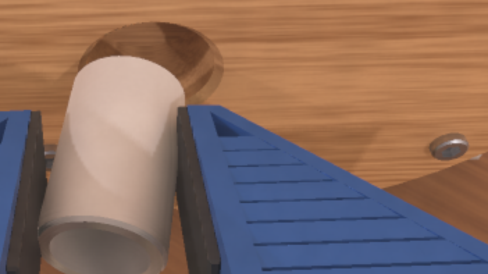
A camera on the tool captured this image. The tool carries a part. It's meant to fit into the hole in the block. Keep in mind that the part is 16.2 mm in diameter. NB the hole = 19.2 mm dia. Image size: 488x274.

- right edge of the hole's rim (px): (215, 70)
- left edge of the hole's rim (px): (86, 78)
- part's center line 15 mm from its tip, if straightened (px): (133, 184)
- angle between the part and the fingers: 21 degrees

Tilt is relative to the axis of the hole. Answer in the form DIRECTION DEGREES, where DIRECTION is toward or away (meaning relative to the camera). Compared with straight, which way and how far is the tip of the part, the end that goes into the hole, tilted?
away 2

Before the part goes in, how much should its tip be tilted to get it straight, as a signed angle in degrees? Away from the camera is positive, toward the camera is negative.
-2°
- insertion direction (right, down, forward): [-0.03, -0.77, 0.64]
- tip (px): (128, 95)
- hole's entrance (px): (150, 74)
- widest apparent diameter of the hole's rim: 129 px
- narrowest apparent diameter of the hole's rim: 86 px
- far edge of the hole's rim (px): (152, 114)

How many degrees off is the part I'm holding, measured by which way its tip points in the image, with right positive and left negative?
10°

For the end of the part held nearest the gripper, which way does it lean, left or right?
left
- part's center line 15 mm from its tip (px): (113, 182)
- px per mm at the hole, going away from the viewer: 4.5
